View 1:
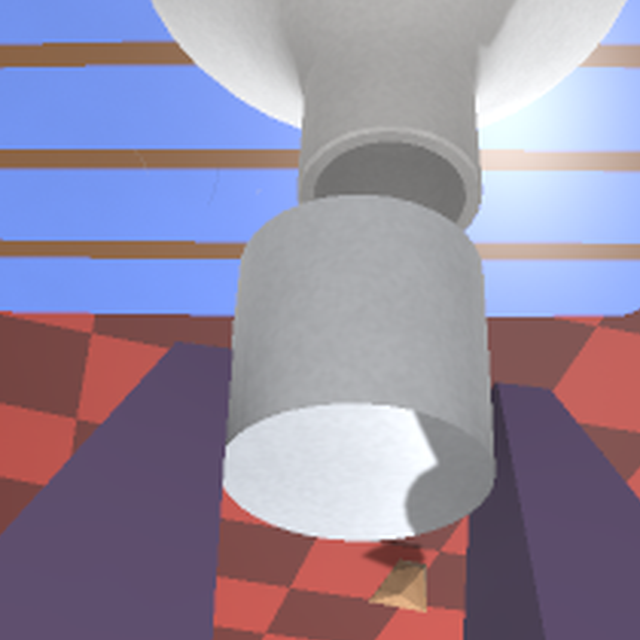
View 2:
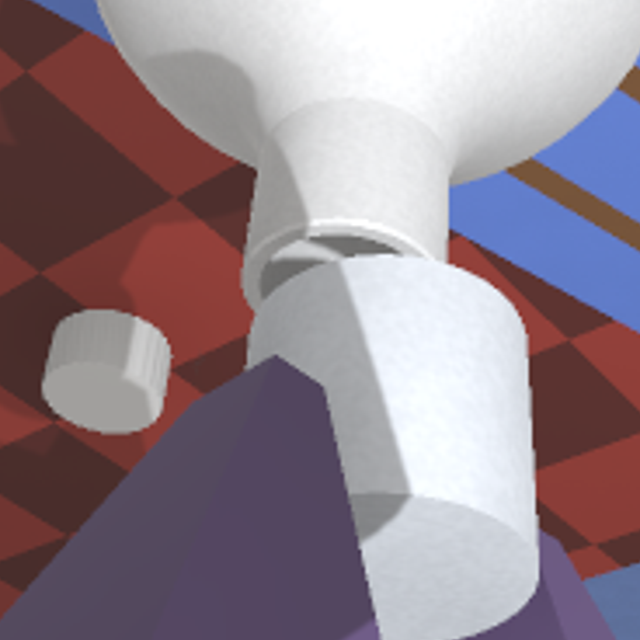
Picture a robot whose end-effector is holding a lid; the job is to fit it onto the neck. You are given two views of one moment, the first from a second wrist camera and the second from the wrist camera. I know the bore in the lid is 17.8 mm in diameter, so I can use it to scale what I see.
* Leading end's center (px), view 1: (361, 275)
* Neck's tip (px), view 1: (389, 198)
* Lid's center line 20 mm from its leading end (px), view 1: (357, 465)
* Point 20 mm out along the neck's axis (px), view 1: (390, 370)
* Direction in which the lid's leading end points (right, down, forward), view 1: [0.00, -0.74, 0.67]
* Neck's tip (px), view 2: (343, 291)
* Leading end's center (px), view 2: (388, 346)
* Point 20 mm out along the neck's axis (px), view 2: (325, 494)
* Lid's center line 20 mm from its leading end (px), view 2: (382, 562)
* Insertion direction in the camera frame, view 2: [0.03, -0.76, 0.65]
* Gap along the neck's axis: 6.6 mm
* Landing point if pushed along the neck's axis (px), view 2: (391, 283)
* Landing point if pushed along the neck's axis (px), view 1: (362, 223)

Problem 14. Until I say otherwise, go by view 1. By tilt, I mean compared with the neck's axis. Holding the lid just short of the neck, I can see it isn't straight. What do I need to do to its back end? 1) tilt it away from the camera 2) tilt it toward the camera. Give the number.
2

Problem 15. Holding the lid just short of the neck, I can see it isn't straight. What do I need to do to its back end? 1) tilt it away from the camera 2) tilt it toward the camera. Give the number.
2

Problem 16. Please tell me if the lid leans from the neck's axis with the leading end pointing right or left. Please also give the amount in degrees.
0 deg

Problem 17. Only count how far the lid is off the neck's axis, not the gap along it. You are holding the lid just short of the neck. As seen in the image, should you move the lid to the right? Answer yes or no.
Yes

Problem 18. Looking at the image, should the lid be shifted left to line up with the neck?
No

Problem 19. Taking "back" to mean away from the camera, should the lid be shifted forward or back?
forward

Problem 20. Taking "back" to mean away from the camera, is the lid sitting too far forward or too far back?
too far back
